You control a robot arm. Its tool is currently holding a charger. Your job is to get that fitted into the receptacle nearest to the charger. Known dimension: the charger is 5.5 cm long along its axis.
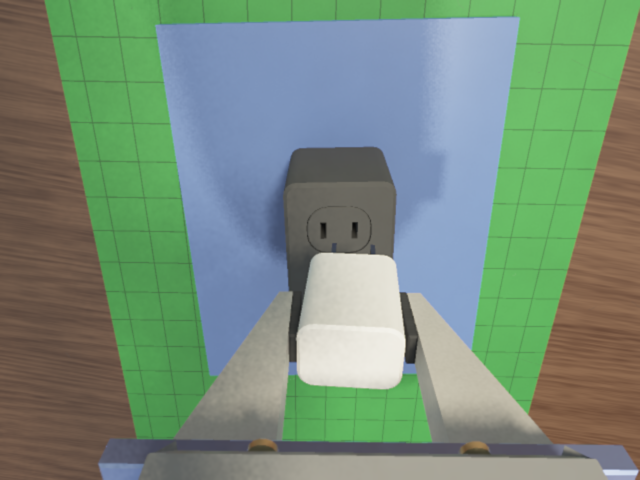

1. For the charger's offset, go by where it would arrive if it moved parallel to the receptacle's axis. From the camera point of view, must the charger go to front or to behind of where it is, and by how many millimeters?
To behind, 8 mm
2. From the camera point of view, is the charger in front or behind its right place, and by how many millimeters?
In front, 8 mm
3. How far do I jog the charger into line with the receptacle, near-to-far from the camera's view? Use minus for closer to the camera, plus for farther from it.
+8 mm
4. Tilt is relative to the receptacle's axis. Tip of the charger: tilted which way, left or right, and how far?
4° to the right
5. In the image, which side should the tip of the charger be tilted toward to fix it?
Left
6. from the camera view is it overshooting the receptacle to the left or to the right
to the right
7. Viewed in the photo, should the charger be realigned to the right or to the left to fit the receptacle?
Left
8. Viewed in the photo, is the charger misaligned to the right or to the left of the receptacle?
Right
